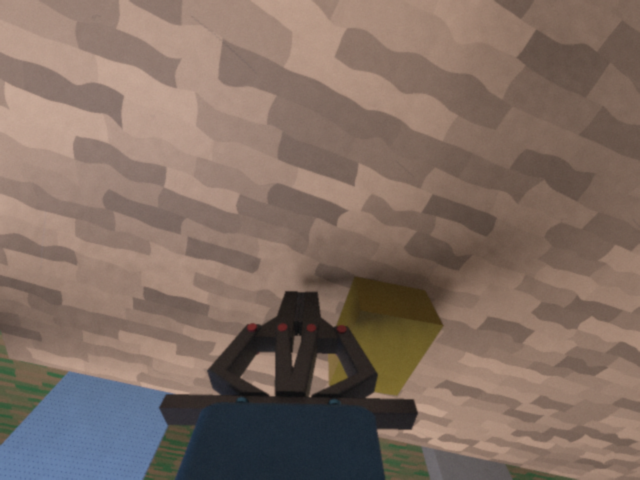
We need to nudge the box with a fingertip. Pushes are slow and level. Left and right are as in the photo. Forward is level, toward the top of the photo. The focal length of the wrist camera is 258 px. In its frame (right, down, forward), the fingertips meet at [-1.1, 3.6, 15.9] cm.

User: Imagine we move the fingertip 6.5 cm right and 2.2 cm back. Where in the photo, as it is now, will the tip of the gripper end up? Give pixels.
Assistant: [401, 325]

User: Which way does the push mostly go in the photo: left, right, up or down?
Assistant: right

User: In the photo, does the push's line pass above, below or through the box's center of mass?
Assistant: Above it

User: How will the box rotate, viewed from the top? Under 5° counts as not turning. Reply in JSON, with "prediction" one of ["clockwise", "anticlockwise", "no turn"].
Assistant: {"prediction": "clockwise"}
